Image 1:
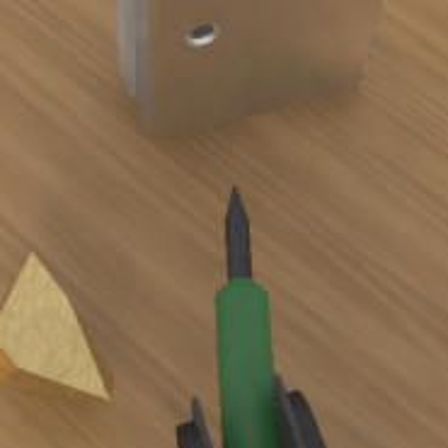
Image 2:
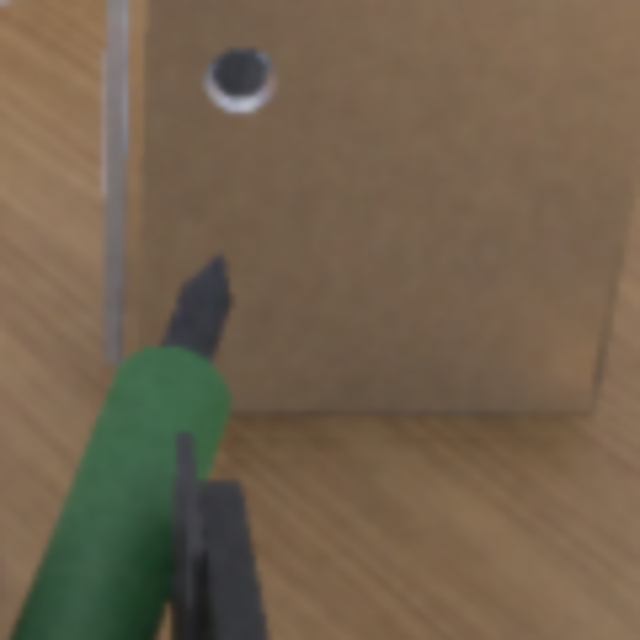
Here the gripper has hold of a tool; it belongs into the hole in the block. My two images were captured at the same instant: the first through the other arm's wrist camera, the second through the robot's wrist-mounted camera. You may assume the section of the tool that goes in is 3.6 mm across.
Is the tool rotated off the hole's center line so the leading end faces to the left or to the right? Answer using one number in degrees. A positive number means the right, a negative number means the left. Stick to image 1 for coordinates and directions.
14
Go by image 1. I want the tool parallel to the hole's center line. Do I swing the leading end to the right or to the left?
Left
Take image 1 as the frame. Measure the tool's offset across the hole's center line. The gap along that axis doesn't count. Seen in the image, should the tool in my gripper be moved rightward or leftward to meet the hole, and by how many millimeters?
Rightward, 3 mm
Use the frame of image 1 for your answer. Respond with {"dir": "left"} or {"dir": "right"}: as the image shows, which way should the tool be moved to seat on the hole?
{"dir": "right"}
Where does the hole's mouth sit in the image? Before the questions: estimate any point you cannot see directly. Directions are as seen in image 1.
(203, 35)
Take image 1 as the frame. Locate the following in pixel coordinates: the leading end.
(234, 186)
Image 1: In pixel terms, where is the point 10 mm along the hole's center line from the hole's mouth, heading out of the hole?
(220, 86)
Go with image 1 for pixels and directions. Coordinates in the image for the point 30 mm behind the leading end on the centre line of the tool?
(247, 392)
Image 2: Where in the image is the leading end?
(220, 257)
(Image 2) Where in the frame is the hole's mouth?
(241, 79)
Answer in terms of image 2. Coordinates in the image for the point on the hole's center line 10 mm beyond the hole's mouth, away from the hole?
(249, 141)
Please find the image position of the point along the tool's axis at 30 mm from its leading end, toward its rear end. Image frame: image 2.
(124, 526)
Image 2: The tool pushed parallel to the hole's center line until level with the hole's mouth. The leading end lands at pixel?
(202, 70)
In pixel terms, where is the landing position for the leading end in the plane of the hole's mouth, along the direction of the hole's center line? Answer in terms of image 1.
(184, 36)
